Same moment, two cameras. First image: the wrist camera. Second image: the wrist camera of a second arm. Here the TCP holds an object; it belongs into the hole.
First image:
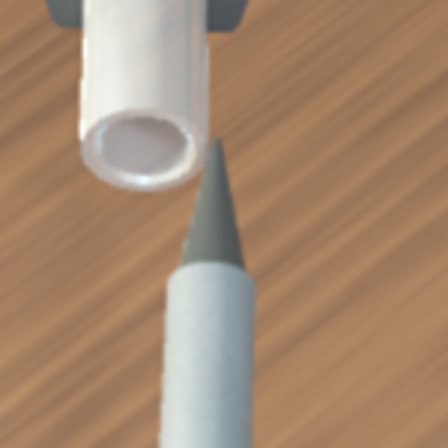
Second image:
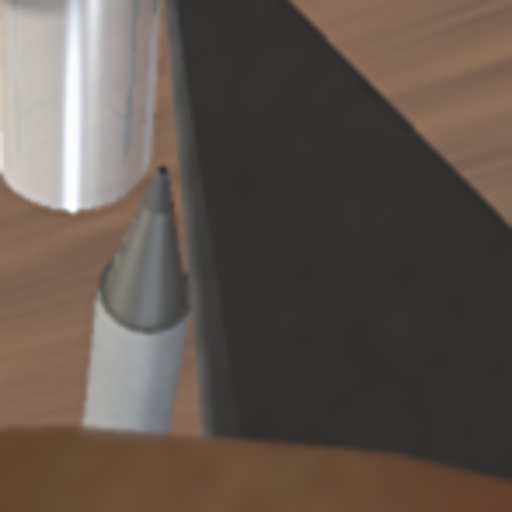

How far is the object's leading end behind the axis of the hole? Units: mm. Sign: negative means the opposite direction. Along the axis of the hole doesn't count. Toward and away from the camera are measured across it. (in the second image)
-2.3
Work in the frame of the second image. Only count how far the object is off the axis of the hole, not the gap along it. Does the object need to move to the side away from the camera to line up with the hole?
Yes
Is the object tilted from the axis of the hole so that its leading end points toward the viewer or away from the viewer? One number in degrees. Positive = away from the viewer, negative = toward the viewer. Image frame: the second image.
-1
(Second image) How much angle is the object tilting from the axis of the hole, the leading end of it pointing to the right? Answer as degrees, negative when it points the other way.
2
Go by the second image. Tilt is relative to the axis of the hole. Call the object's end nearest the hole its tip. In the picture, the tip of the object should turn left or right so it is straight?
left
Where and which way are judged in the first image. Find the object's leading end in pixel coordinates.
(216, 139)
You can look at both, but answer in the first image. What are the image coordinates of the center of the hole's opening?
(144, 151)
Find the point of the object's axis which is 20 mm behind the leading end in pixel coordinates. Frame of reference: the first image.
(211, 280)
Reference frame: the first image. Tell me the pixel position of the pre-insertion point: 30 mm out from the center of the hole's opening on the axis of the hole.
(141, 361)
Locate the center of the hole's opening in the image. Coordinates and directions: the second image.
(72, 145)
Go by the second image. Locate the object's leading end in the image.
(162, 169)
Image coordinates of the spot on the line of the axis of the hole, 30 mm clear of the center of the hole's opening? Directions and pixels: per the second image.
(69, 319)
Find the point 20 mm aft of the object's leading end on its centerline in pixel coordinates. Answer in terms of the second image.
(146, 286)
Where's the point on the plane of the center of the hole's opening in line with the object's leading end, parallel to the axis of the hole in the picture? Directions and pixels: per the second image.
(162, 168)
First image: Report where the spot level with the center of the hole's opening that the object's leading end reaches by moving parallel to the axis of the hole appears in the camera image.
(216, 138)
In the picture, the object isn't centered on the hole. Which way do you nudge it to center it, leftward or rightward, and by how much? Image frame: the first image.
Leftward, 9.1 mm
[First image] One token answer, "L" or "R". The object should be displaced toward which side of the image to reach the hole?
L
